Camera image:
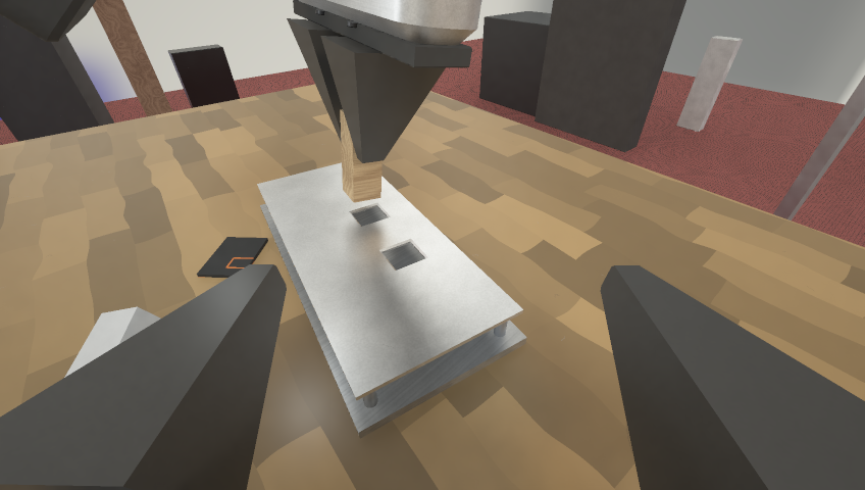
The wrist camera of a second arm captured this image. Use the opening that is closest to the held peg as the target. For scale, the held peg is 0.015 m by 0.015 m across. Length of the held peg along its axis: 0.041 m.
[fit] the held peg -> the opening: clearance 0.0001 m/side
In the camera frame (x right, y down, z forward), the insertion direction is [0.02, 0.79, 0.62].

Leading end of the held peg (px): (361, 193)
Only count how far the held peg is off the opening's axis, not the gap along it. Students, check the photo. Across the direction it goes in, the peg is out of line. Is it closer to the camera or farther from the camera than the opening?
Farther
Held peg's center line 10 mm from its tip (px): (361, 176)
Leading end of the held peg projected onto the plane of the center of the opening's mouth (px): (364, 211)
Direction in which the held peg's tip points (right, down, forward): [-0.11, 0.81, 0.58]
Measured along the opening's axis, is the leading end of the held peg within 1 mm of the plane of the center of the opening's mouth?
No
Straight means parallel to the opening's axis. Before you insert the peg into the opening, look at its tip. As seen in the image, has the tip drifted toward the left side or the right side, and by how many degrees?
The left side, 8 degrees
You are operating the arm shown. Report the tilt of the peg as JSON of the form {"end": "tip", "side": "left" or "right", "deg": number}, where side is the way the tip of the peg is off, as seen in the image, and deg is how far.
{"end": "tip", "side": "left", "deg": 8}
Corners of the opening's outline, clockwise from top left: (351, 211), (376, 203), (388, 216), (361, 225)
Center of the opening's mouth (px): (369, 214)
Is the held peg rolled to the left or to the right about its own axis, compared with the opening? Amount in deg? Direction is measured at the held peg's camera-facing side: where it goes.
1° right
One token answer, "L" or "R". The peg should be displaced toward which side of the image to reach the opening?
R
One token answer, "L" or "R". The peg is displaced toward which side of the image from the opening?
L
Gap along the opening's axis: 10.8 mm
